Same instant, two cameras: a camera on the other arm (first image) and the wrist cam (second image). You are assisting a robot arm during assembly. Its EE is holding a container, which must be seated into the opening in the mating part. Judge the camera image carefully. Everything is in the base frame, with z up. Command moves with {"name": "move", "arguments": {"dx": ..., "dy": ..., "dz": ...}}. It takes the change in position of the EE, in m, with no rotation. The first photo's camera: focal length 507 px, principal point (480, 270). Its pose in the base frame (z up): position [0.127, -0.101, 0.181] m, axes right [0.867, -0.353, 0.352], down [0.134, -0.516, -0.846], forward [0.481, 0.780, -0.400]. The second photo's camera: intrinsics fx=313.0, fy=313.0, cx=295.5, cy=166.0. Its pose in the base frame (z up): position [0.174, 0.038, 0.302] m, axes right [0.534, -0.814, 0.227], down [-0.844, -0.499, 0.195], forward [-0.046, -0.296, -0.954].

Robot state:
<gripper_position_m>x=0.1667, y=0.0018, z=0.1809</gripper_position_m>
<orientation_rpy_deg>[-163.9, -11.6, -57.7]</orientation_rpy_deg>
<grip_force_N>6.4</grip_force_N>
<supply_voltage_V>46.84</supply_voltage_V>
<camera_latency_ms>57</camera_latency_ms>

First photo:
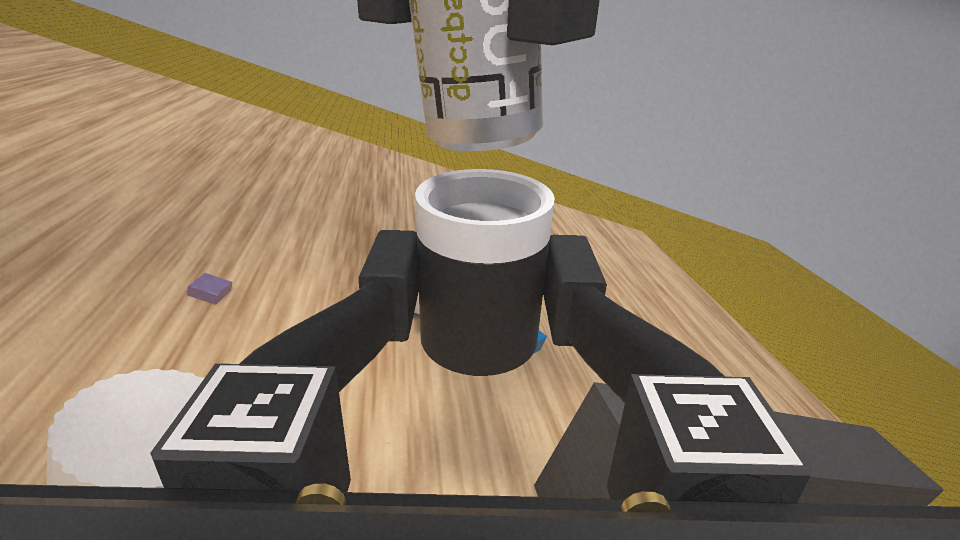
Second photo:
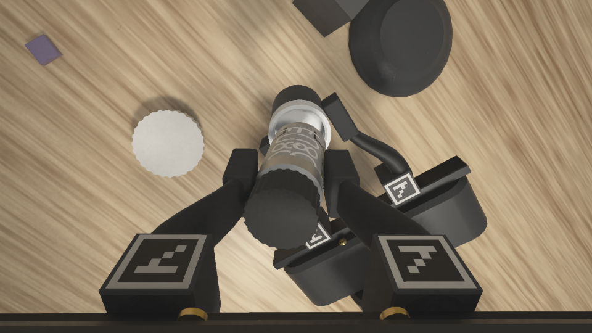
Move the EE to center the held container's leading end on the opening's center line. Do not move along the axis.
{"name": "move", "arguments": {"dx": 0.0003, "dy": -0.0004, "dz": 0.0001}}
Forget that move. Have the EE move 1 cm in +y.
{"name": "move", "arguments": {"dx": 0.0000, "dy": 0.0100, "dz": 0.0000}}
